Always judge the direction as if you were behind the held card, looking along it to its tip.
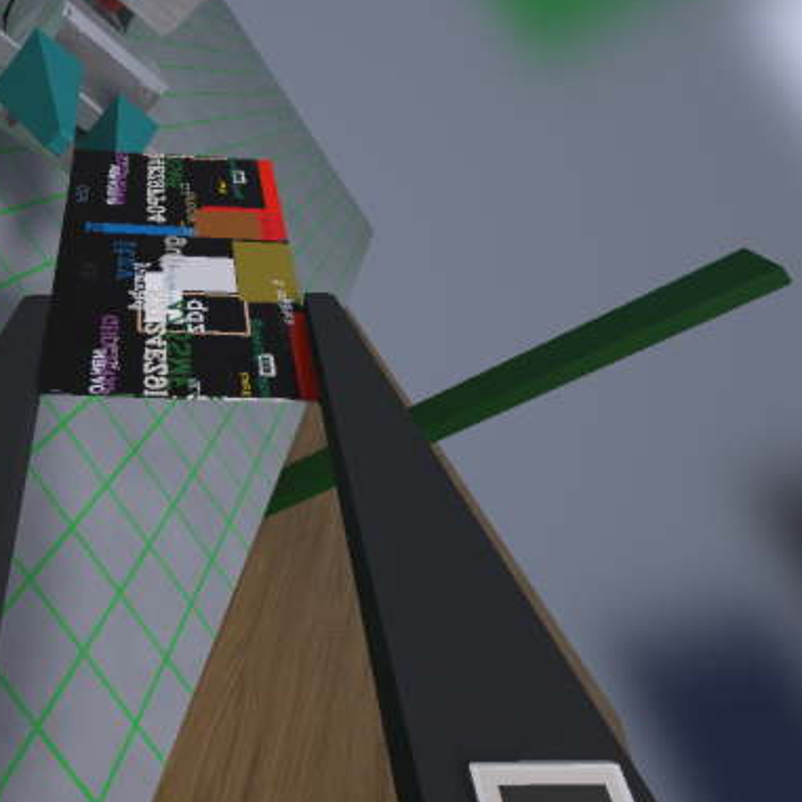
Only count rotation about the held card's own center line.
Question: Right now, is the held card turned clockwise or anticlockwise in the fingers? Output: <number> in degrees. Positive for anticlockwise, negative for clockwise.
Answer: -5
